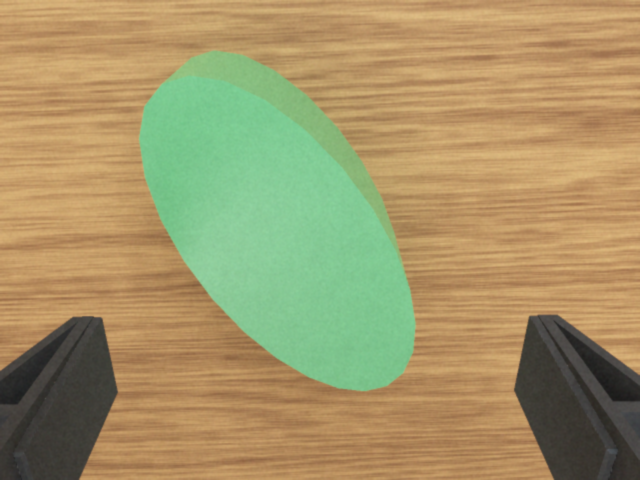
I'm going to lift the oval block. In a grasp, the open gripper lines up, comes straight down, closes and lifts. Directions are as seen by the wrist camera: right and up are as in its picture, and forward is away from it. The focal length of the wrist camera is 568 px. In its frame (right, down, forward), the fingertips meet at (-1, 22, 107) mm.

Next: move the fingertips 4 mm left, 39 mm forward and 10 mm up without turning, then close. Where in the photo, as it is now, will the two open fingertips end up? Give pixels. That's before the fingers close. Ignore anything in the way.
(150, 284) and (449, 283)

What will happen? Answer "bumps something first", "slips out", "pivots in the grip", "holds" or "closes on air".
holds

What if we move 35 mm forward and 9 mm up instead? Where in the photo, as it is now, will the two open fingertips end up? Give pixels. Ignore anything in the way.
(163, 289) and (470, 288)

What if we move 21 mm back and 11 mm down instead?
(60, 453) and (569, 450)

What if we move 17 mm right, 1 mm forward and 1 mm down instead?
(204, 359) and (608, 357)
